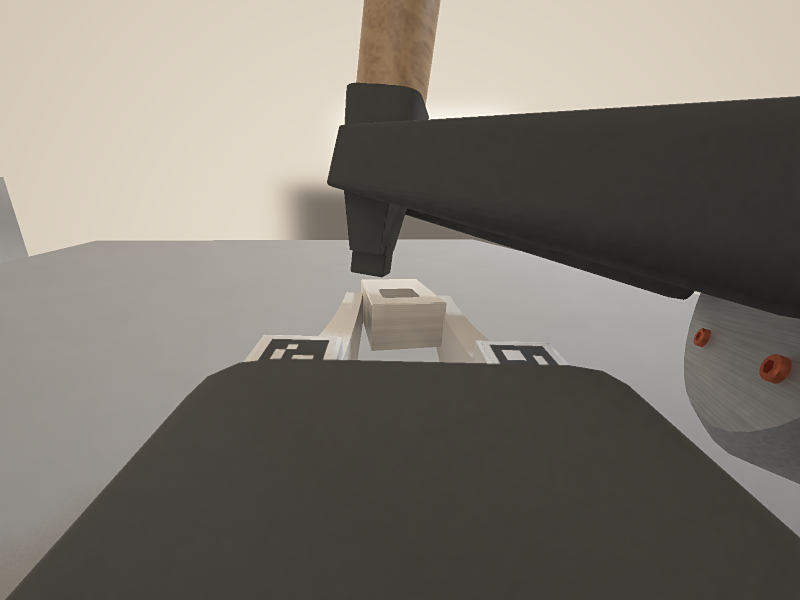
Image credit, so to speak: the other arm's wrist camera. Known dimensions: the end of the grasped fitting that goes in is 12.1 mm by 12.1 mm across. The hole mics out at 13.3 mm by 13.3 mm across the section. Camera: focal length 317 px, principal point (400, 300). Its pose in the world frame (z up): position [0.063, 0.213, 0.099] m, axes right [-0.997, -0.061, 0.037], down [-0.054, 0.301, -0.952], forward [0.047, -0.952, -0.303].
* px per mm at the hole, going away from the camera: 0.7
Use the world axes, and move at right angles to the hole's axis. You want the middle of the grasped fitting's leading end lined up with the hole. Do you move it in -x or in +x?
-x
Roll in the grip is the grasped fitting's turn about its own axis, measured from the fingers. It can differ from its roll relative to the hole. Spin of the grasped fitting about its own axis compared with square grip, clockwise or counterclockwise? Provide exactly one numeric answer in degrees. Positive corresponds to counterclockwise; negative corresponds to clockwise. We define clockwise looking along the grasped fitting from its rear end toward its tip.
18
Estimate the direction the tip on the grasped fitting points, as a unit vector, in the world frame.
[0.10, 0.07, -0.99]
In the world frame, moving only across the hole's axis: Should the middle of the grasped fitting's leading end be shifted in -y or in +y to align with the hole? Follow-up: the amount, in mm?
+y, 0.5 mm
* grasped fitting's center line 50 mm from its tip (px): (388, 122)
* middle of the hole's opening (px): (398, 292)
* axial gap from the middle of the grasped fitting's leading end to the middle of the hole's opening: 7.0 mm
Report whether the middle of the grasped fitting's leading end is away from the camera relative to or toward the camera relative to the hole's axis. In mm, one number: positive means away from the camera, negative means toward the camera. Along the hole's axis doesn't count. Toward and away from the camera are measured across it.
1.6
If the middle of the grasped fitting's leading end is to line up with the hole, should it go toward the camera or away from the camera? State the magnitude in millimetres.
toward, 1.6 mm
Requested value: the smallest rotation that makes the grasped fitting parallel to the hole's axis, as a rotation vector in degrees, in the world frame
[-2, 6, 0]
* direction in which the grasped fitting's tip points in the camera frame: [-0.14, 0.96, 0.24]
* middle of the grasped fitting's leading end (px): (370, 272)
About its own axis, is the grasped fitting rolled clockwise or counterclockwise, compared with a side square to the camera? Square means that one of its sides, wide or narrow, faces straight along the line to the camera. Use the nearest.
clockwise
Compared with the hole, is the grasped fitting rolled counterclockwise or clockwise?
clockwise
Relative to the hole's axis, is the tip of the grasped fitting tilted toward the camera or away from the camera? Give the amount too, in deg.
toward, 1°
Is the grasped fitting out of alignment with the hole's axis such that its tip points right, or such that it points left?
left
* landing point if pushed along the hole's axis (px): (370, 291)
